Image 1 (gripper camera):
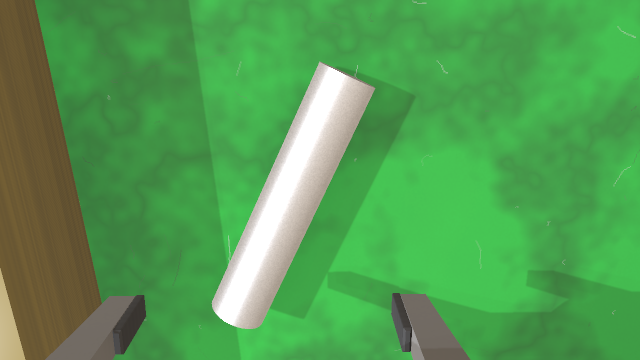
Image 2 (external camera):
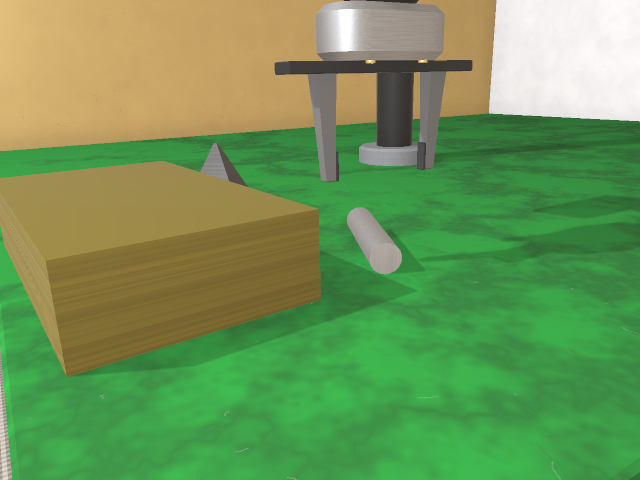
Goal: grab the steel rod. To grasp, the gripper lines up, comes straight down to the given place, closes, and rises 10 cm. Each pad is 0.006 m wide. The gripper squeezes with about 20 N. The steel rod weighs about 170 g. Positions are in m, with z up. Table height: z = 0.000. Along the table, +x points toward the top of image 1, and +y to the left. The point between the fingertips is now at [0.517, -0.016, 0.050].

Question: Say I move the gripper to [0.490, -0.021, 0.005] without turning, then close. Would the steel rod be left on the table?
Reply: Yes

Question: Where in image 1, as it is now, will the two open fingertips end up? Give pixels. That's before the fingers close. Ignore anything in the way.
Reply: [207, 308] and [381, 307]

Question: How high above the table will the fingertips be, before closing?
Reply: 0.005 m

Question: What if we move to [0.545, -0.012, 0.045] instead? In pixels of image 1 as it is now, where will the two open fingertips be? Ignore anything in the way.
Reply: [122, 187] and [373, 186]
